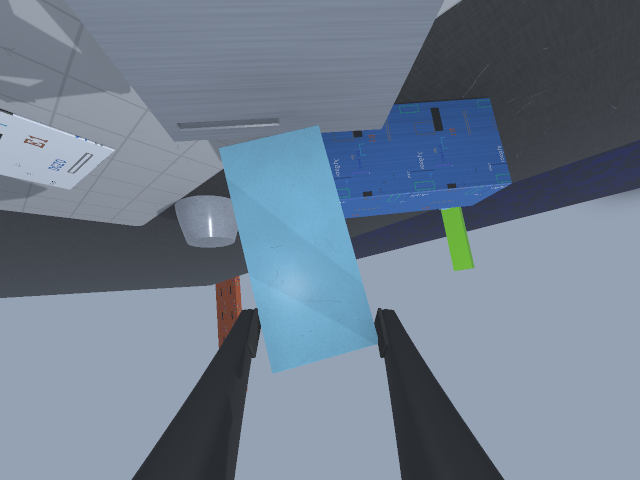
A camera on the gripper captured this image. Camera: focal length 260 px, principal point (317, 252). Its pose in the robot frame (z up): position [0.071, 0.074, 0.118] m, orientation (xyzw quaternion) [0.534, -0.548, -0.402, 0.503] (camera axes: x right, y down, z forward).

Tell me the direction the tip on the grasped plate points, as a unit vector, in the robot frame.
[0.06, 0.14, -0.99]
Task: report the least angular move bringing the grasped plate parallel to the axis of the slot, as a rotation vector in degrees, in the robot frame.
[-8, 4, 0]
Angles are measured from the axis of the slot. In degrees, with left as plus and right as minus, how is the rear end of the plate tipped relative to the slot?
-9°
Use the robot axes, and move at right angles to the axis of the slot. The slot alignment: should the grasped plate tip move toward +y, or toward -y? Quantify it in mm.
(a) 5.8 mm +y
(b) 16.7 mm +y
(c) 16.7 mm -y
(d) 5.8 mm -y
b
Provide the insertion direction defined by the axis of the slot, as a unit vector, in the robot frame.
[0.00, 0.00, -1.00]
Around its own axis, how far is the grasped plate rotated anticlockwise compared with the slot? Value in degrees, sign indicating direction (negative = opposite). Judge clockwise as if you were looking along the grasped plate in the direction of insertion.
4
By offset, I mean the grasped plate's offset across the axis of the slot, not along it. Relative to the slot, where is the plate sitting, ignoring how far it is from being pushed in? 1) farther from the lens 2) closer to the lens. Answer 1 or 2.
2
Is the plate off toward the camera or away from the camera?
toward the camera
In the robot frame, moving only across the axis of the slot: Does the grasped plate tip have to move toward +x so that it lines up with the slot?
no
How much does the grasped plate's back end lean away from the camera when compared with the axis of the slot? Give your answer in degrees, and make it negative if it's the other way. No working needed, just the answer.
3
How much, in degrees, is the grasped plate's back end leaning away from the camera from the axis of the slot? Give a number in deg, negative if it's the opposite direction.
3
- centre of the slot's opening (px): (229, 124)
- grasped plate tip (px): (269, 138)
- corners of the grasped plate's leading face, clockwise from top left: (218, 147), (318, 124), (318, 128), (221, 151)
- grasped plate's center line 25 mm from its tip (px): (284, 196)
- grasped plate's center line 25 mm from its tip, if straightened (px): (275, 196)
